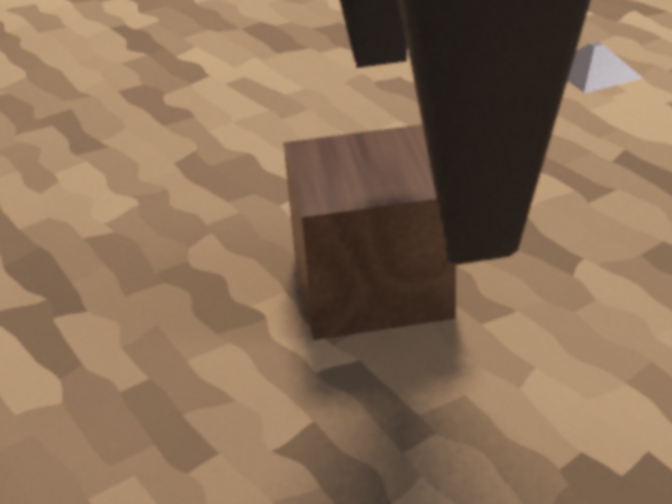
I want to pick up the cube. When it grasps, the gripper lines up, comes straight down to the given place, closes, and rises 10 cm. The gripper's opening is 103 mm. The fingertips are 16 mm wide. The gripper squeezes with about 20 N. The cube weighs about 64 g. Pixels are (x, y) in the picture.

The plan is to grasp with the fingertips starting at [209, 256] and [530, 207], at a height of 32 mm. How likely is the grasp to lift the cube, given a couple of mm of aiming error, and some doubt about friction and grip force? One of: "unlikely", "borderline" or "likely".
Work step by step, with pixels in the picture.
Way in: clear.
The fingers overlap it by 15 mm from their tips.
Width at the pads: 47 mm
Once gripped, the pads press on it head-on.
Weight: about 64 g
Center of mass: [368, 229], 15 mm horizontally from the middle of where it's gripped
The pads can hold that.
Answer: likely
